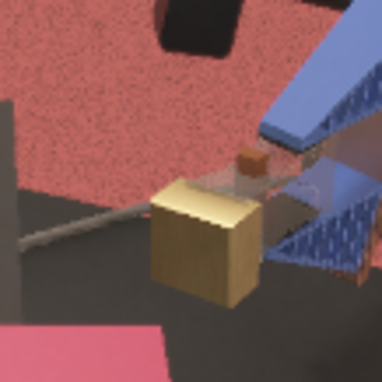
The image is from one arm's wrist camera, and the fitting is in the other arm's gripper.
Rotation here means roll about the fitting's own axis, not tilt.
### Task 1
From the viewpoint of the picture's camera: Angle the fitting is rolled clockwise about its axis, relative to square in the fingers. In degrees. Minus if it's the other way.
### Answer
-9
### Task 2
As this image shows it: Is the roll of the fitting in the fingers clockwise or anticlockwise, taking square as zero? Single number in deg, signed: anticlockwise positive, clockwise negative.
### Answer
9
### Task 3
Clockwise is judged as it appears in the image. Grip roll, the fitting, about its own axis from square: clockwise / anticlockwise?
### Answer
Anticlockwise
